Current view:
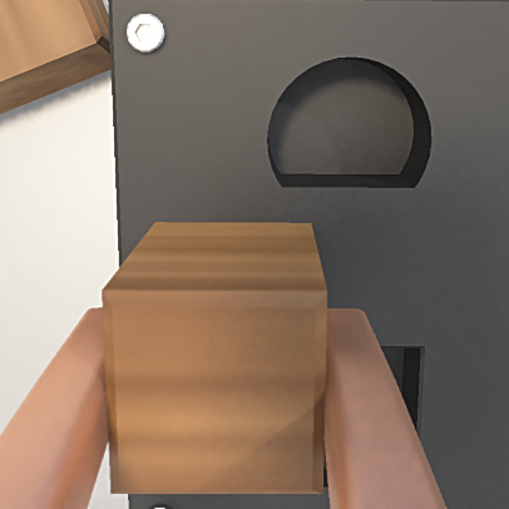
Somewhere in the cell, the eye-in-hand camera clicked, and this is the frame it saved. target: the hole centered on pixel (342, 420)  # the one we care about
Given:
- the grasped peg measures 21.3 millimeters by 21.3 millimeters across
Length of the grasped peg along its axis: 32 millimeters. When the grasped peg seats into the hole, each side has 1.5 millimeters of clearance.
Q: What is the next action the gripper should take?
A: Move the grasped peg 15.1 mm to the right and 24.6 mm further from the camera. Then guide it straight in.
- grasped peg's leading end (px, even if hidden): (234, 294)
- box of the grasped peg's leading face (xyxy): [165, 228, 302, 357]
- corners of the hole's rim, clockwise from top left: (266, 348), (421, 349), (414, 489), (265, 489)
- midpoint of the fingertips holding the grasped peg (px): (226, 329)
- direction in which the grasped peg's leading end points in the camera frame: [-0.01, -0.20, 0.98]
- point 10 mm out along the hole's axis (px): (348, 454)
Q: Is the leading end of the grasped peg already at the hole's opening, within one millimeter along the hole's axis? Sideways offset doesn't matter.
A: no
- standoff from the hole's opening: 7.9 mm
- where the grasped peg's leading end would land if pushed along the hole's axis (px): (237, 277)
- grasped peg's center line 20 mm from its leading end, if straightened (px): (223, 350)
